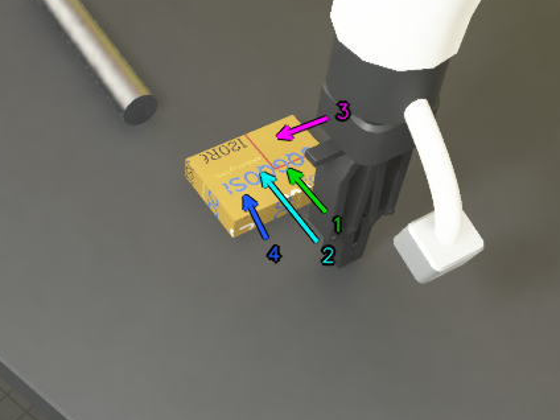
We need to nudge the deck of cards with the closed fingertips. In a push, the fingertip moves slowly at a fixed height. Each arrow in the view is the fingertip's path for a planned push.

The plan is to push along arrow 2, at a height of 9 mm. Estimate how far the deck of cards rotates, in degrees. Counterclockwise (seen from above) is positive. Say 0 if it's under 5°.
0
